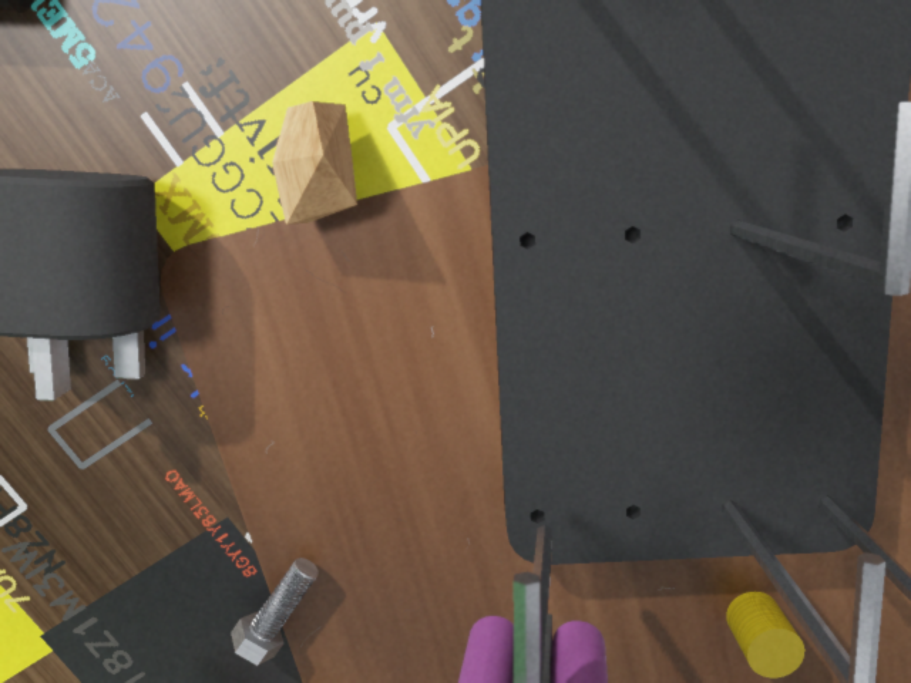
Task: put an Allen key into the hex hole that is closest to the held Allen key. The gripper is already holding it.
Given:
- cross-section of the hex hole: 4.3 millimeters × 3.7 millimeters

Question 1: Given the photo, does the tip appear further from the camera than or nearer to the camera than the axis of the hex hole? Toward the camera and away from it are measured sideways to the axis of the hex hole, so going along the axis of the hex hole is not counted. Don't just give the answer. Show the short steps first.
Tip at (545, 532), hex hole at (537, 516)
Gap along the axis ≈ 19.1 mm
Pushed straight in, it lands at (537, 495)
Its miss has a component of 20.9 px nearer to the camera
Scale that way ≈ 3.54 px/mm
Offset = 20.9 / 3.54 = 5.9 mm
So: Nearer
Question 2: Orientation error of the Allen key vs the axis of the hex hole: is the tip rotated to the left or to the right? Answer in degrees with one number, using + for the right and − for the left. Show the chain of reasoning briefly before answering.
Tip at (545, 532)
50 mm back along its center line: (535, 655)
If it were straight, that would be at (573, 679)
The difference has a component of 33.7 px to the left
At about 5.92 px/mm, that's 33.7 / 5.92 = 5.7 mm
Its tail end leans asin(5.7 / 50) = 7° that way, so its tip points to the right
So: 7
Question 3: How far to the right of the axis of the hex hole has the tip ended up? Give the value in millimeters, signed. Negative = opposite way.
1.1
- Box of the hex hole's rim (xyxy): [530, 509, 544, 523]
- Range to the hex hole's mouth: 20.4 cm
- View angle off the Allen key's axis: 24 degrees
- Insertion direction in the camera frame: [0.01, -0.24, 0.97]
